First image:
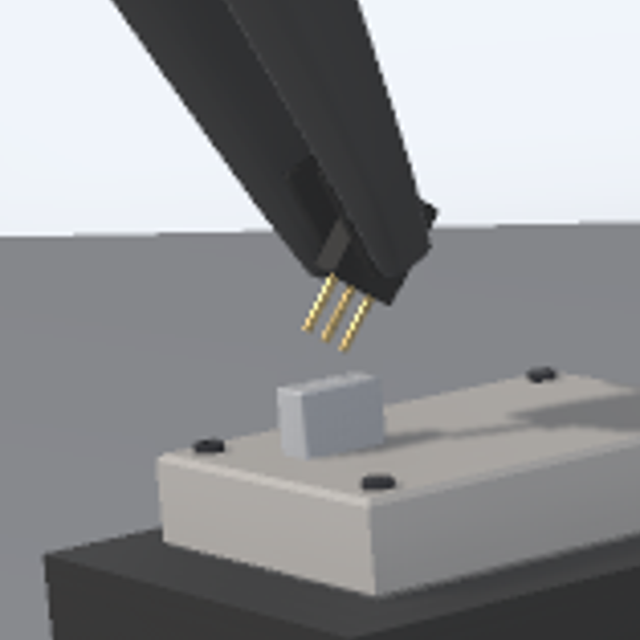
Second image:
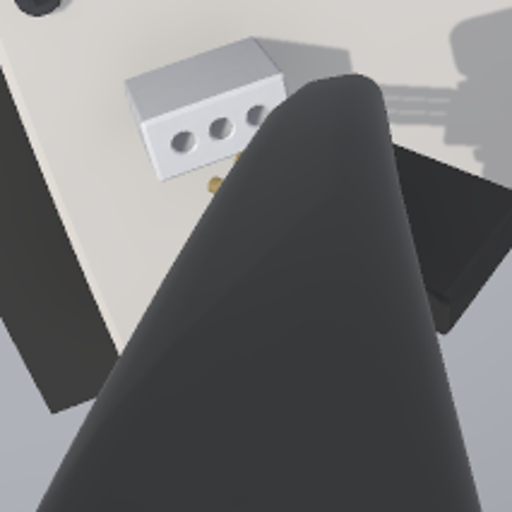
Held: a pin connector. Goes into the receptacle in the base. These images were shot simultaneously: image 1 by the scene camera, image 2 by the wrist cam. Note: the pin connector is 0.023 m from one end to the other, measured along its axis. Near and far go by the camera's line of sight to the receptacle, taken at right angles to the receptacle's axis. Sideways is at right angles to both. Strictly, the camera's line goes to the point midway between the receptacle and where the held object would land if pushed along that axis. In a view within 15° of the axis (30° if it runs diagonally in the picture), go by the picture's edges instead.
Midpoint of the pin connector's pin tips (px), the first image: [324, 341]
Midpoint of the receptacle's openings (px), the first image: [328, 382]
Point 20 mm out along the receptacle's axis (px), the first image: [315, 237]
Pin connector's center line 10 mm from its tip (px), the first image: [358, 276]
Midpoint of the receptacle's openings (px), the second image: [222, 129]
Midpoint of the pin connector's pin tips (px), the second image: [239, 158]
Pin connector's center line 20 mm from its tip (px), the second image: [448, 247]
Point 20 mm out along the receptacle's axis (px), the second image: [295, 253]
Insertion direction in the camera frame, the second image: [-0.38, -0.53, 0.76]
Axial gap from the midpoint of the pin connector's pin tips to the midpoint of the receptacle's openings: 6 mm
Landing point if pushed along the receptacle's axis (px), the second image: [221, 128]
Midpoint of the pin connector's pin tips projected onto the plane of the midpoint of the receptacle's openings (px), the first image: [328, 381]
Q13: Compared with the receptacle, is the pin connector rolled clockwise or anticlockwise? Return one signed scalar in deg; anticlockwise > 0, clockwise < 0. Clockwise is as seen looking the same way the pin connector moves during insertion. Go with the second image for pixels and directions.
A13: 1
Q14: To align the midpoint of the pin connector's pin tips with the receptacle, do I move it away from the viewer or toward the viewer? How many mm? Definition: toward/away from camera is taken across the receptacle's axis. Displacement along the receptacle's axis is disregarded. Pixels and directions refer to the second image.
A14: 0 mm
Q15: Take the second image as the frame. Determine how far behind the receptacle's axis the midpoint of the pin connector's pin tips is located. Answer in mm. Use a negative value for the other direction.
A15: 0
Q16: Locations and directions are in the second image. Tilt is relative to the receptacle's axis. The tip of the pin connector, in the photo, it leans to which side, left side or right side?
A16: left
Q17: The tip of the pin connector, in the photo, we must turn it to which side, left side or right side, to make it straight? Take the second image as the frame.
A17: right
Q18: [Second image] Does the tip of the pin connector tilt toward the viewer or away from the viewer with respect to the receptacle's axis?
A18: Toward
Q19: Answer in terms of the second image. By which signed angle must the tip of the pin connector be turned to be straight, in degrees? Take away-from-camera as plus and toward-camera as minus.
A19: +18°
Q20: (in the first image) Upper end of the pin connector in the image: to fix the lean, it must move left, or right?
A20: left
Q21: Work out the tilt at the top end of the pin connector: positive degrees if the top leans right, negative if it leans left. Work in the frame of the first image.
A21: +32°
